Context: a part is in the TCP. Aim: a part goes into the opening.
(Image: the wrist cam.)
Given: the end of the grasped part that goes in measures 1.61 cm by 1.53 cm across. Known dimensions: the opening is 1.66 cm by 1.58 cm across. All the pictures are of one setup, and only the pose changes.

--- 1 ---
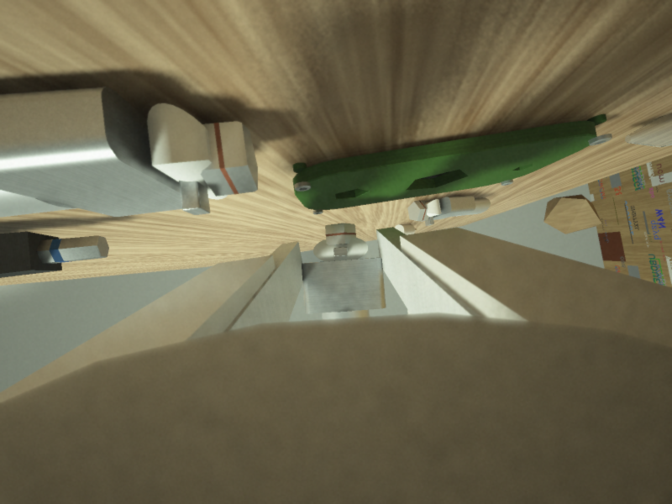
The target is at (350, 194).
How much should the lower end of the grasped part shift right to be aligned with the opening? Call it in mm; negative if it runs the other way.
8.0

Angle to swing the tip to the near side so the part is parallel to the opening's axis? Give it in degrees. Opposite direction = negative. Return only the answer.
0

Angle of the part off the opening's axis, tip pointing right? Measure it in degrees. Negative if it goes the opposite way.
4

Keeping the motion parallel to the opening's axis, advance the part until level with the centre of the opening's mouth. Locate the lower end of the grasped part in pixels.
(335, 203)

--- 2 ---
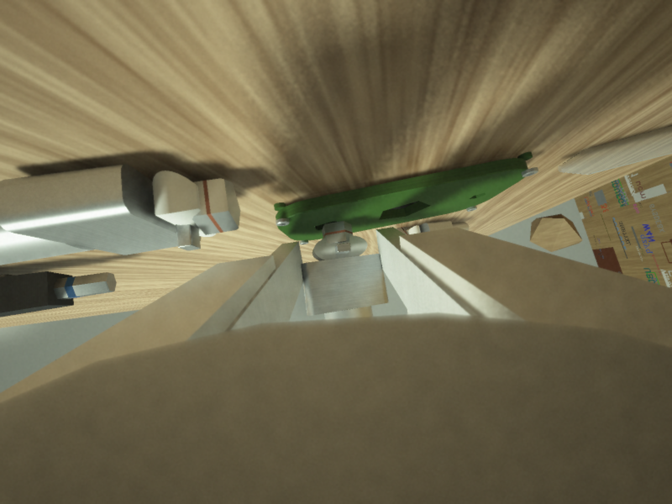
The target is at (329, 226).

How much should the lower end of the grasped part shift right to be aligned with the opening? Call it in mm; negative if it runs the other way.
-3.5

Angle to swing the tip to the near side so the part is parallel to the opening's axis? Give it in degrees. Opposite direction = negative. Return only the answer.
0

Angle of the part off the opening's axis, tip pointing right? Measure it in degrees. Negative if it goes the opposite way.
3

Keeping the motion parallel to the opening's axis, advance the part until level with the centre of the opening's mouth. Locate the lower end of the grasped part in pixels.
(335, 224)

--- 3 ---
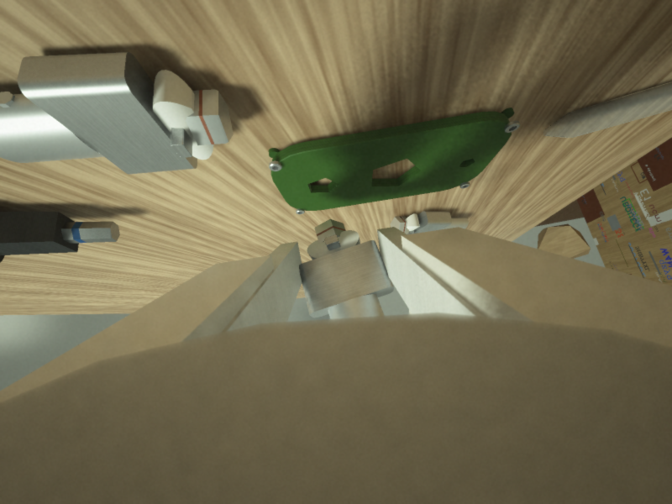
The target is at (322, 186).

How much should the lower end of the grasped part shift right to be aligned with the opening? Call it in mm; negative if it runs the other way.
-0.2

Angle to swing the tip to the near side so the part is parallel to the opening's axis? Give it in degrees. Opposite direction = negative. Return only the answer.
11

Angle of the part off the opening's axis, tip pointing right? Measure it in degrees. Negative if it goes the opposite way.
-9

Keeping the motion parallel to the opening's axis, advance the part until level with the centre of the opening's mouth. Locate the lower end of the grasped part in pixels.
(323, 189)

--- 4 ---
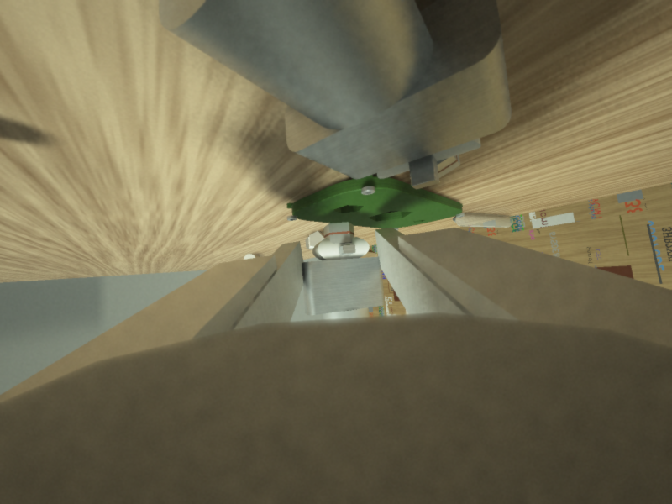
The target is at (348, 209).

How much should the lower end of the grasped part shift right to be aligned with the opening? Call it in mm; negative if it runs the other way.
6.3

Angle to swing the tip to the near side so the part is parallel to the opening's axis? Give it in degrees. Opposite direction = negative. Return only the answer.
0

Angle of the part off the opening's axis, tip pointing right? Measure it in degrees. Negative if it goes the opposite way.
0

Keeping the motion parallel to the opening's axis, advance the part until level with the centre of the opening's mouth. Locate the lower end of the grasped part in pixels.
(337, 209)

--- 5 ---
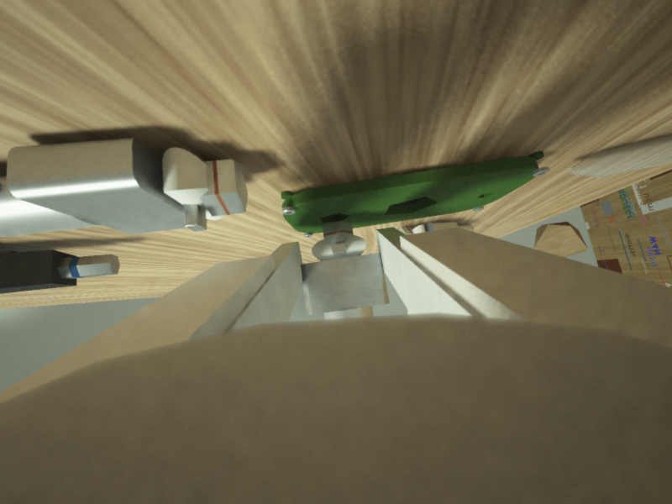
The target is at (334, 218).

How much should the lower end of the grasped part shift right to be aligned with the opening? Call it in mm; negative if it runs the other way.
0.0

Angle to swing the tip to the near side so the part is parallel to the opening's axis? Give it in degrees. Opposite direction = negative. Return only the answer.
0

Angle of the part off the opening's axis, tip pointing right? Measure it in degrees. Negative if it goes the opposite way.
0

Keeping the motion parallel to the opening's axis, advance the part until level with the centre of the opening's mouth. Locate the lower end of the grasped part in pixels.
(334, 218)
